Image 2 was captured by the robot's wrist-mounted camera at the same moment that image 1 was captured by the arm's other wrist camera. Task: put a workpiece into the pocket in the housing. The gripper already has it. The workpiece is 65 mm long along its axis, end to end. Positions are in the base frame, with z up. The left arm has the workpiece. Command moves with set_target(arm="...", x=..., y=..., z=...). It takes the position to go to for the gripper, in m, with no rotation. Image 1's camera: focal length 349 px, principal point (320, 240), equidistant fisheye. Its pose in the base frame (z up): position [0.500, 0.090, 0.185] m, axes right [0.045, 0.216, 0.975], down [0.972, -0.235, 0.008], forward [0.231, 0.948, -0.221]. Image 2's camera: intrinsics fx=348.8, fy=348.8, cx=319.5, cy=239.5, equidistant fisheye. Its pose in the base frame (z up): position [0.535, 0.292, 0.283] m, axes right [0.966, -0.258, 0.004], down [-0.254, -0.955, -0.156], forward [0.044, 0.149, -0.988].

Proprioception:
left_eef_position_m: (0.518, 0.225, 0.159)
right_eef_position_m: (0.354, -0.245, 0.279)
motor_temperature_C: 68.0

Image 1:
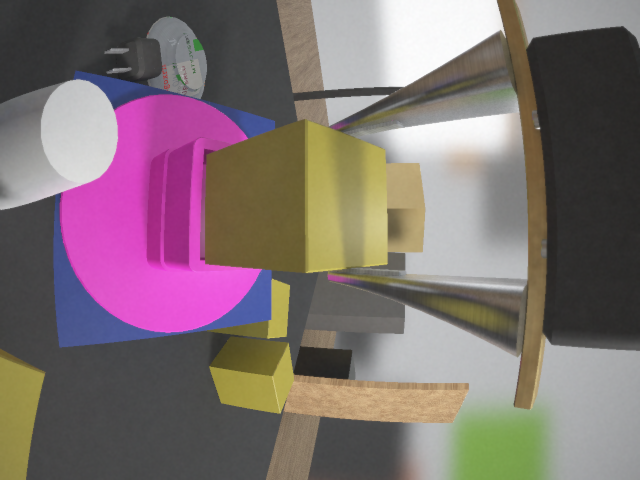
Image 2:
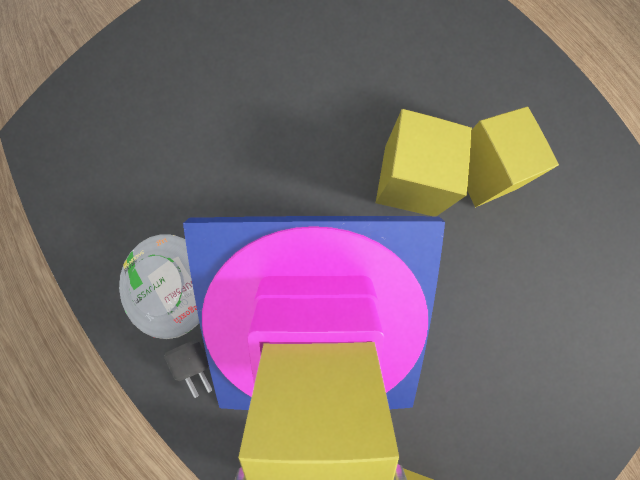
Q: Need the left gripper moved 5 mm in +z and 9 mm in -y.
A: set_target(arm="left", x=0.518, y=0.216, z=0.164)
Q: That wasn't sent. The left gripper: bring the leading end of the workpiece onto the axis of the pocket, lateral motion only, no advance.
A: set_target(arm="left", x=0.516, y=0.225, z=0.159)
